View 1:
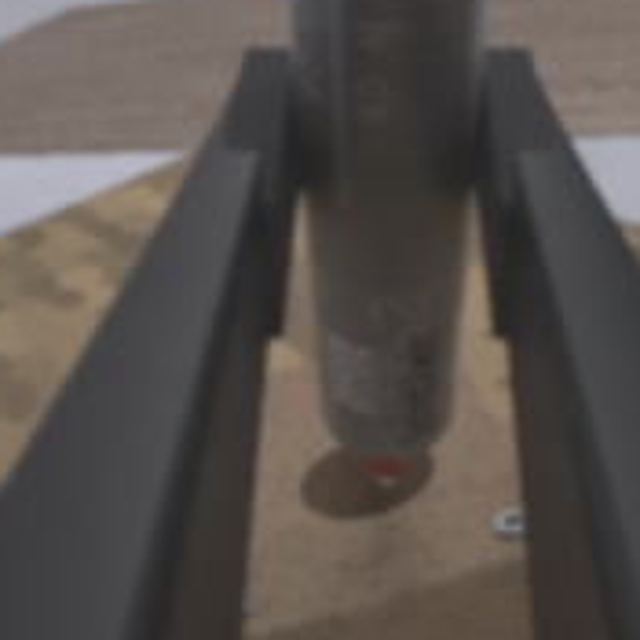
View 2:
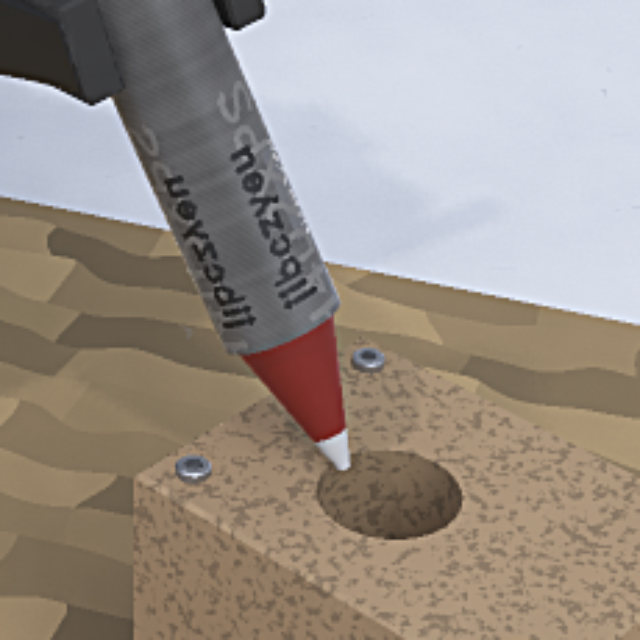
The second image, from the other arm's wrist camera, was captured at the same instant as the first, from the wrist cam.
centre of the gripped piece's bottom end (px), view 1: (387, 481)
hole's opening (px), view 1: (366, 476)
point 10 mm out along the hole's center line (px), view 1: (349, 417)
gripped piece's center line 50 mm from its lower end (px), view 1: (387, 249)
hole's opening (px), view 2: (389, 493)
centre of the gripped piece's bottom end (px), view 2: (344, 467)
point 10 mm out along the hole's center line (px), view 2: (394, 431)
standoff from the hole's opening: 0.2 cm
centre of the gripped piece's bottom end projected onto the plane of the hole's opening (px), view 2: (343, 481)
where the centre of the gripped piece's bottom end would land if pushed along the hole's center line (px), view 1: (391, 494)
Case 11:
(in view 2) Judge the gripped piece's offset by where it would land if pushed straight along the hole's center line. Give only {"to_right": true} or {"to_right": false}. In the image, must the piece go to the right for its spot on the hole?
{"to_right": true}
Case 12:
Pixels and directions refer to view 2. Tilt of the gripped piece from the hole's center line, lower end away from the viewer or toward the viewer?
toward
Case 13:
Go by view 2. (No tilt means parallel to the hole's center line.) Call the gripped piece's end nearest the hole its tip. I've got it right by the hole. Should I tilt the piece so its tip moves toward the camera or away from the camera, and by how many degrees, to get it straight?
Tip away from the camera, 14.2°
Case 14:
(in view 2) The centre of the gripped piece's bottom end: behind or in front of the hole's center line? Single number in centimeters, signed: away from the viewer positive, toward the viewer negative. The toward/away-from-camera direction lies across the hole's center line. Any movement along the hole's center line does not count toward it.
0.2
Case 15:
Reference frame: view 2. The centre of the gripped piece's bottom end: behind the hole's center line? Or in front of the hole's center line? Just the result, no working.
behind
